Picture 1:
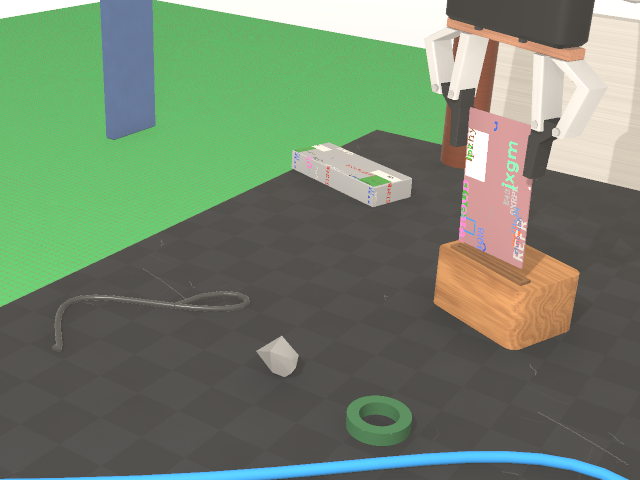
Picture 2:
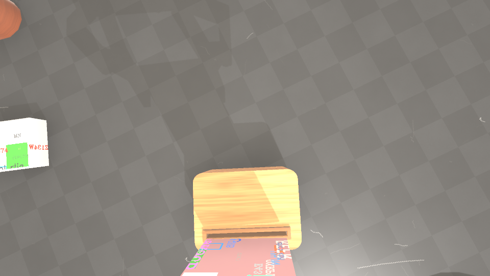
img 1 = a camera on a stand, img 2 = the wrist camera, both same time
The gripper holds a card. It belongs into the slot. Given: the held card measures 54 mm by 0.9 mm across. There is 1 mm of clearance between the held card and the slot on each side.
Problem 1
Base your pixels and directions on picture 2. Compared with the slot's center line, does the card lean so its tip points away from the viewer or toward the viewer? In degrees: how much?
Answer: 0°

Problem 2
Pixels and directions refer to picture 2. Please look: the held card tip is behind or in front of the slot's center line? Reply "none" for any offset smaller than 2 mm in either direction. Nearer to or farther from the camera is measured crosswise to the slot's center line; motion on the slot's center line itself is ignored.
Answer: none

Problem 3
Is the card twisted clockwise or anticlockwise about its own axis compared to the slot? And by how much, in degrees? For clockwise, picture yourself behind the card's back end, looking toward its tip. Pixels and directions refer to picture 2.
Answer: 0°

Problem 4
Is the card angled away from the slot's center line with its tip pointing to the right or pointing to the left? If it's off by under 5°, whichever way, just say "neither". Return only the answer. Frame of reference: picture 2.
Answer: neither

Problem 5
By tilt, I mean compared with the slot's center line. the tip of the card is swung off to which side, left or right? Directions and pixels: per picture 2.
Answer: right
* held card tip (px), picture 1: (489, 254)
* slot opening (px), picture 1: (489, 261)
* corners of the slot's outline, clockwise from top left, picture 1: (456, 245), (460, 244), (524, 279), (520, 280)
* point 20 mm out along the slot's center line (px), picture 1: (493, 232)
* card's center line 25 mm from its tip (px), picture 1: (493, 215)
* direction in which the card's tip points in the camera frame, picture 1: [-0.02, 0.93, 0.37]
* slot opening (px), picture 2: (246, 234)
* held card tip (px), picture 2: (246, 239)
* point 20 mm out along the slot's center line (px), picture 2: (245, 246)
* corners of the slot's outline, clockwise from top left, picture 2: (206, 234), (286, 231), (287, 235), (206, 238)
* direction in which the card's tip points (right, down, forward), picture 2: [0.10, 0.07, 0.99]
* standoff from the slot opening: 5 mm
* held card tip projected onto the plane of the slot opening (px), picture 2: (246, 236)
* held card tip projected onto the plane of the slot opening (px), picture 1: (488, 262)
